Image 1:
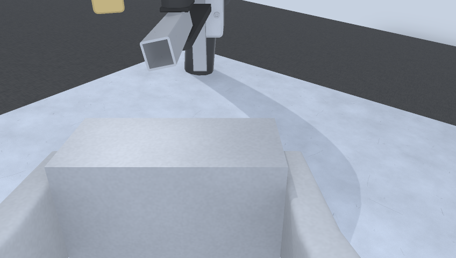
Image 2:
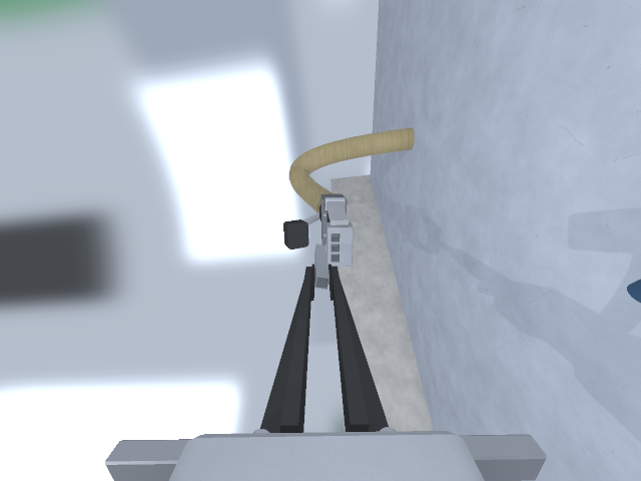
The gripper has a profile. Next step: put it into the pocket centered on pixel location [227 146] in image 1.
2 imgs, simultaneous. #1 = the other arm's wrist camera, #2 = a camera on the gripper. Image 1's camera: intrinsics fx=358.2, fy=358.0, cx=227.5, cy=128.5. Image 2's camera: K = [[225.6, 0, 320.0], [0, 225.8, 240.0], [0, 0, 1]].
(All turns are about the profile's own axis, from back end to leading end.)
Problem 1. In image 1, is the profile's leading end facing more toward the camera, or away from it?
Toward
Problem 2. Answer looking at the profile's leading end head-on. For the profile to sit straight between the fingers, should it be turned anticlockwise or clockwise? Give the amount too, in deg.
Clockwise, 11.2°
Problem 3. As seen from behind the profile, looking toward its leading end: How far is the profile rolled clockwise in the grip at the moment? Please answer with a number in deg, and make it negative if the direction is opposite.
+11.2
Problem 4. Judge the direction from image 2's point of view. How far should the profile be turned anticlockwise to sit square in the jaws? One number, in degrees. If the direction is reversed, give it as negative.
+11.2
